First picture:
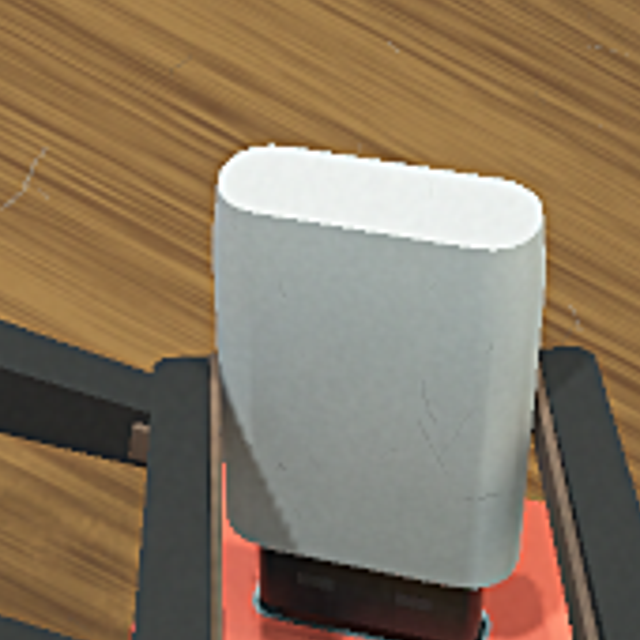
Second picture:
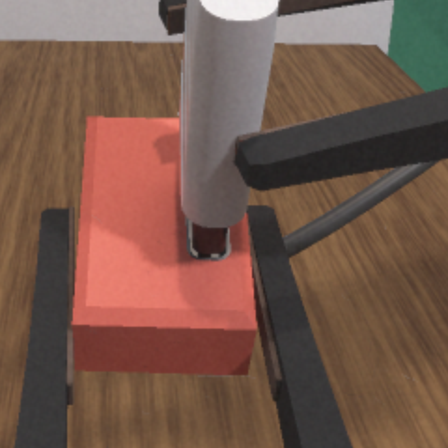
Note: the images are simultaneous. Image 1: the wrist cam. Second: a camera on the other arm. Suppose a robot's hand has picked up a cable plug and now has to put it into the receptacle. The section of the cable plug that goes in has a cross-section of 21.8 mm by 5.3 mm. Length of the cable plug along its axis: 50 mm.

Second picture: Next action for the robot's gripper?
It's lined up and straight, so guide it straight in.
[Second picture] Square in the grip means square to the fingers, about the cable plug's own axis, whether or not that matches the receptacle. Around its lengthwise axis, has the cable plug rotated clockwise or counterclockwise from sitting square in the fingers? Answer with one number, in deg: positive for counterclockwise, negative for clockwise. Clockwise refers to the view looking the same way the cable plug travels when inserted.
-18
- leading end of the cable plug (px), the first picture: (369, 605)
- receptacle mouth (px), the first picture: (370, 612)
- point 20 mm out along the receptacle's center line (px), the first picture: (375, 467)
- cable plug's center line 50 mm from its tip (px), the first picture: (378, 197)
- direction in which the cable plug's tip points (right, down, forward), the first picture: [0.02, 0.79, 0.61]
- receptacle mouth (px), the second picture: (206, 203)
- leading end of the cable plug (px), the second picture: (206, 200)
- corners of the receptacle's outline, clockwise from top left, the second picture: (187, 153), (220, 154), (227, 258), (190, 257)
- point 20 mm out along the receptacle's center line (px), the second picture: (215, 120)
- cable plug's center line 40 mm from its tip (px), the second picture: (227, 14)
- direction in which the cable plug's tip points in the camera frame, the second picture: [0.00, 0.69, 0.73]
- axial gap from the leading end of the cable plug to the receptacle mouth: 0.8 mm
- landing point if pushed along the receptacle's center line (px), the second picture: (205, 204)
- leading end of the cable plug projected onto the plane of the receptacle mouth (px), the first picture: (369, 611)
